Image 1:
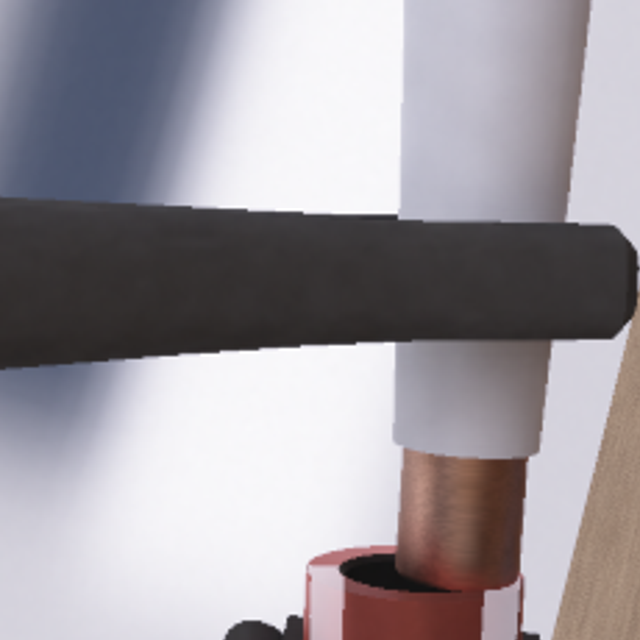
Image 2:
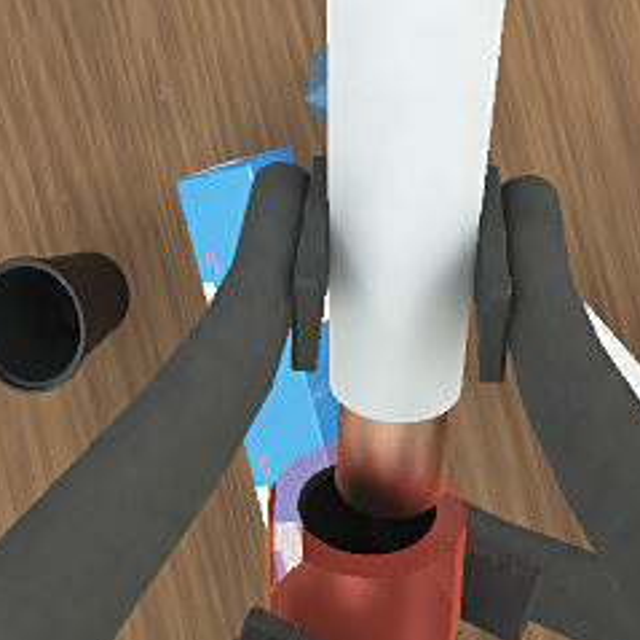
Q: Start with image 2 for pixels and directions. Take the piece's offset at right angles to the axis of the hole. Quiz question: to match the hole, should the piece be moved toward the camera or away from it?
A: Toward it

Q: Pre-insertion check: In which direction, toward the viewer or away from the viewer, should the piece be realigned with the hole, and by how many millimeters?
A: Toward the viewer, 3.2 mm

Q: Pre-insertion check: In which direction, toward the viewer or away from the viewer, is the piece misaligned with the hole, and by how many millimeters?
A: Away from the viewer, 3.2 mm

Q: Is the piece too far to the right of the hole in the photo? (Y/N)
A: Y

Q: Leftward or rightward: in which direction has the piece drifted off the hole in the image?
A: Rightward
